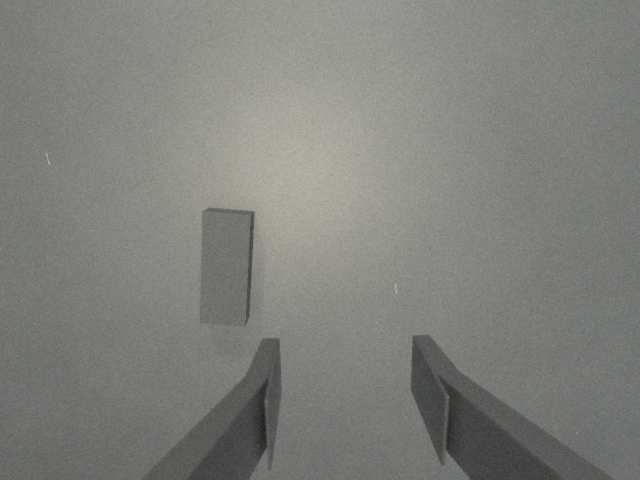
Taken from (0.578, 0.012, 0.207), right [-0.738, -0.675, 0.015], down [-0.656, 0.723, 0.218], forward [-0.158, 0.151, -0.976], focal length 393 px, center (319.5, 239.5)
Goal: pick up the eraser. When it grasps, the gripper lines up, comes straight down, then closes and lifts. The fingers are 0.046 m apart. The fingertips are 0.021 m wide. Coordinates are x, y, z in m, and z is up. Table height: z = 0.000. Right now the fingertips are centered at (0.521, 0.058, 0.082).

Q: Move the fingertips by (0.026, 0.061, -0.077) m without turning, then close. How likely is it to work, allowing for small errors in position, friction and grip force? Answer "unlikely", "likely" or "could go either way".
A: could go either way
